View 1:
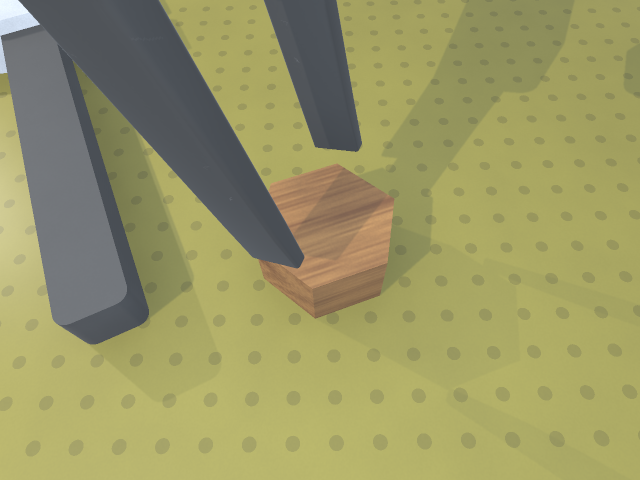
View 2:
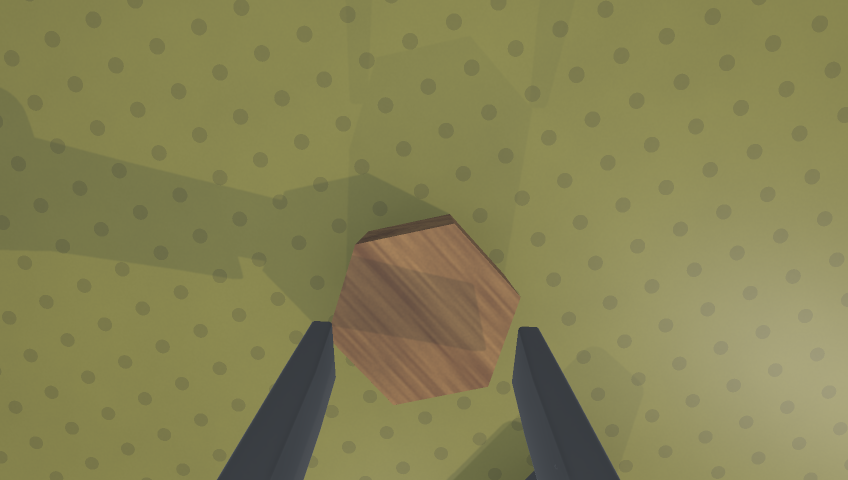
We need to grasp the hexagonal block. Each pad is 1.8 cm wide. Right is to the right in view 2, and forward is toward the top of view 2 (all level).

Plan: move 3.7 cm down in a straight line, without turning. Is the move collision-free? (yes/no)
no
